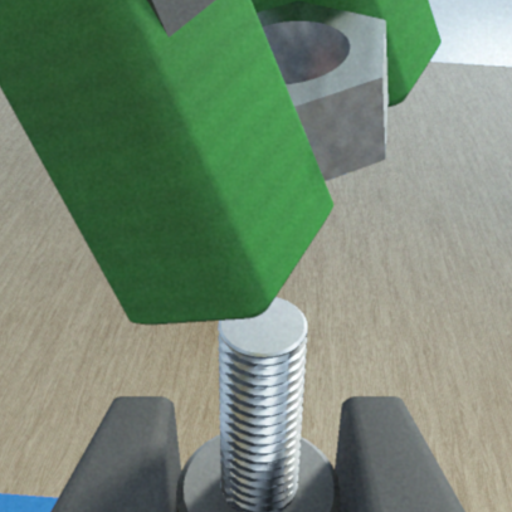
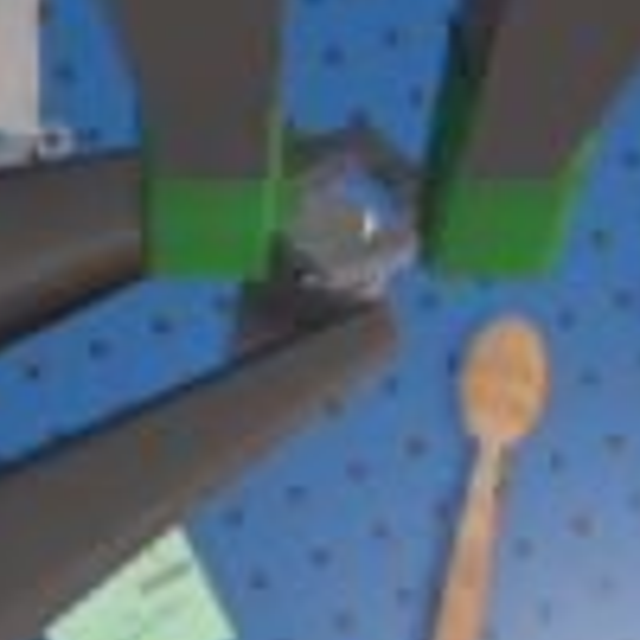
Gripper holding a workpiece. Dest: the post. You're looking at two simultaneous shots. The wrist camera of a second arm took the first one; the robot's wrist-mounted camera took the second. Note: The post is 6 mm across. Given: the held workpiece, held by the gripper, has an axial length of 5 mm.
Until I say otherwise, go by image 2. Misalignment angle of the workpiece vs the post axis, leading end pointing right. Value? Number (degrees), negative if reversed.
6
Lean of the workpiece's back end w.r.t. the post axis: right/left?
left
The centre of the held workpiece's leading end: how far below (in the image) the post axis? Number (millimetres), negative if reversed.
1.9
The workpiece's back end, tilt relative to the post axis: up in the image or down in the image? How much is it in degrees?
6 degrees up
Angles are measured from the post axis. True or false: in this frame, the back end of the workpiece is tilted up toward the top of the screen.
True
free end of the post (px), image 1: (262, 323)
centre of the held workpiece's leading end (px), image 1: (297, 134)
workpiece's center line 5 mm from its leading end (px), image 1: (287, 53)
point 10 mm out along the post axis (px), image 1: (265, 197)
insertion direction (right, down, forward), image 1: [-0.01, 0.80, 0.60]
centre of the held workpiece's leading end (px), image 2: (348, 216)
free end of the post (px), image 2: (334, 224)
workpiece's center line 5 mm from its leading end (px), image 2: (346, 196)
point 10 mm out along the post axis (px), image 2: (346, 202)
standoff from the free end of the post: 14.9 mm
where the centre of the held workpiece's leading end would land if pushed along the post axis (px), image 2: (330, 247)
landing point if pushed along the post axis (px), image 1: (287, 335)
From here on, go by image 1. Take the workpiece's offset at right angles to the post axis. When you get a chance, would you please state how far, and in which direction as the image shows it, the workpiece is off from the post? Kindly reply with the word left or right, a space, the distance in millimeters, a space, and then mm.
right 1.6 mm
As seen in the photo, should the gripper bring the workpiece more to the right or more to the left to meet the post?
It should bring it more to the left.
